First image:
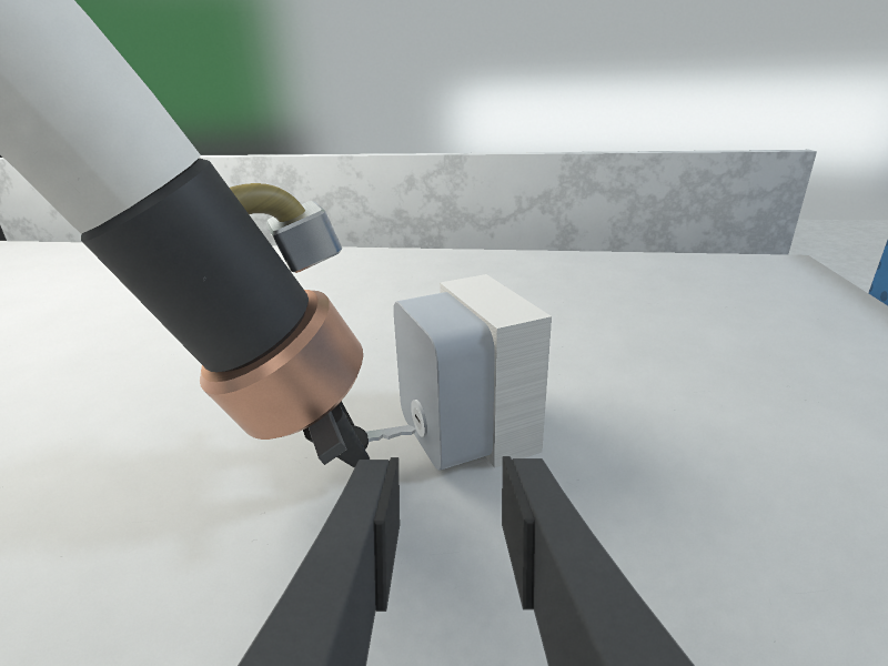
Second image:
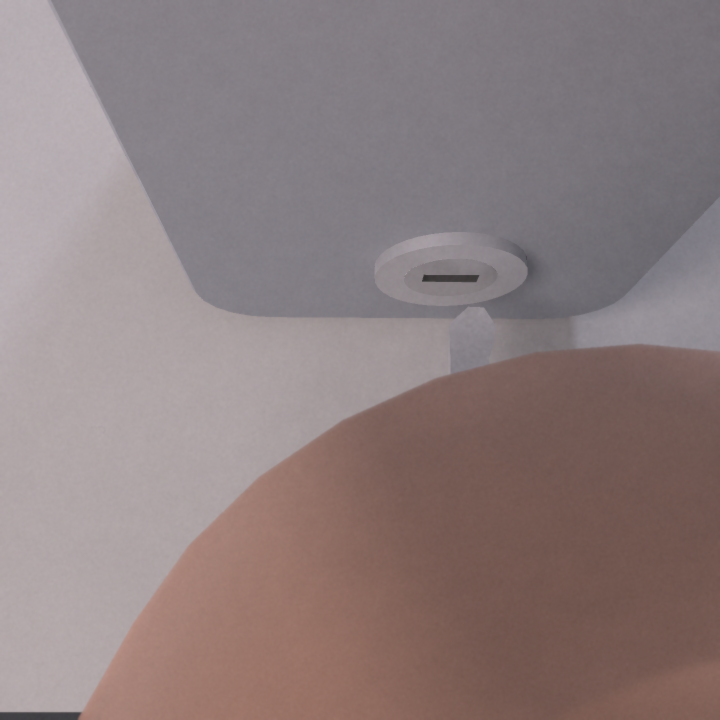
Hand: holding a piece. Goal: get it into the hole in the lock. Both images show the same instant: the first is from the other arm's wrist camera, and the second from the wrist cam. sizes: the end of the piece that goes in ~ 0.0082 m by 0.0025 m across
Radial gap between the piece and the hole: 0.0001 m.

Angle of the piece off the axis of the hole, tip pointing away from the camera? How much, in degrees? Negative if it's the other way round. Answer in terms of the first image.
+2
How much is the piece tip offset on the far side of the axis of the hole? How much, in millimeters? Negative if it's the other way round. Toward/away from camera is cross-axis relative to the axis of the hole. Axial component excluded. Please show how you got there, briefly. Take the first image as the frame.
The first image: tip at (414, 429), hole at (417, 418)
The second image: tip at (474, 310), hole at (450, 278)
Let g be the gap along the axis, d the offset away from the first image's camera, and s the offset downward in the first image
s ≈ 6.1 mm
In the first image it looks 3.2 mm out along the axis: 0.97 g + 0.26 d = 3.2
In the second image it looks 3.6 mm across the axis (right is positive): -0.88 d + 0.48 s = 3.6
Solving: g = 3.5 mm, d = -0.8 mm
Final answer: -0.8
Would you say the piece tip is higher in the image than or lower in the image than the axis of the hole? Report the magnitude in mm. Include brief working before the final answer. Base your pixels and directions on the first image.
Tip at (414, 429), hole at (417, 418)
Gap along the axis ≈ 3.6 mm
Pushed straight in, it lands at (420, 428)
Its miss has a component of 10.0 px down in the image
Scale that way ≈ 1.64 px/mm
Offset = 10.0 / 1.64 = 6.1 mm
Final answer: 6.1 mm lower
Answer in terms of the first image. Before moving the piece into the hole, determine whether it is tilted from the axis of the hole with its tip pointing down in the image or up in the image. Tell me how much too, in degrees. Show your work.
Tip at (414, 429)
30 mm back along its center line: (366, 437)
If it were straight, that would be at (367, 443)
The difference has a component of 5.9 px up in the image
At about 1.71 px/mm, that's 5.9 / 1.71 = 3.5 mm
Its back end leans asin(3.5 / 30) = 7° that way, so its tip points down in the image
Final answer: 7° down
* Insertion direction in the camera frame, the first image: [0.92, -0.20, 0.35]
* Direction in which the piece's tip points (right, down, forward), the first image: [0.93, -0.08, 0.35]
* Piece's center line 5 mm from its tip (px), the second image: (475, 339)
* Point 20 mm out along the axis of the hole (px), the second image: (455, 406)
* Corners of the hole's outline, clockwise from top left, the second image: (423, 274), (479, 274), (476, 282), (421, 281)
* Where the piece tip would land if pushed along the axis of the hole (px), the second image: (473, 289)
